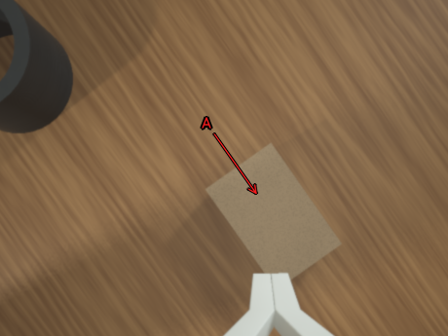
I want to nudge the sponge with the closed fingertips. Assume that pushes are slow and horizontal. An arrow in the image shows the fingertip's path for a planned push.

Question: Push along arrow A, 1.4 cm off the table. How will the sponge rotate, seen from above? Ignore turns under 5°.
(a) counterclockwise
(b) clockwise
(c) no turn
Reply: c
